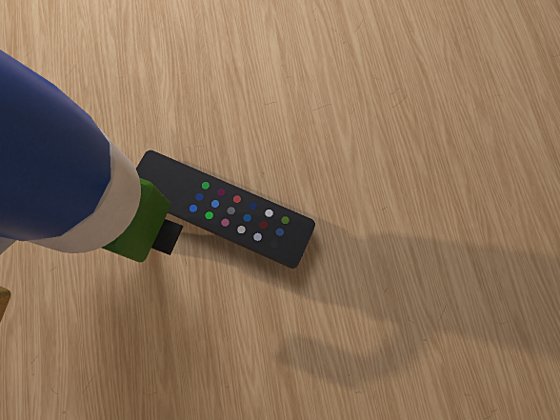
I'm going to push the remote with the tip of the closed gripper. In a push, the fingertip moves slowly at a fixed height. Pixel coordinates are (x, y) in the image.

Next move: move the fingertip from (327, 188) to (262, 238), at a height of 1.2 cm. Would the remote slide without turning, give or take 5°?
No

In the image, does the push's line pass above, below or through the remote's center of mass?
Below it

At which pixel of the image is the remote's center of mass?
(220, 208)

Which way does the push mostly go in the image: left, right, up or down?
left
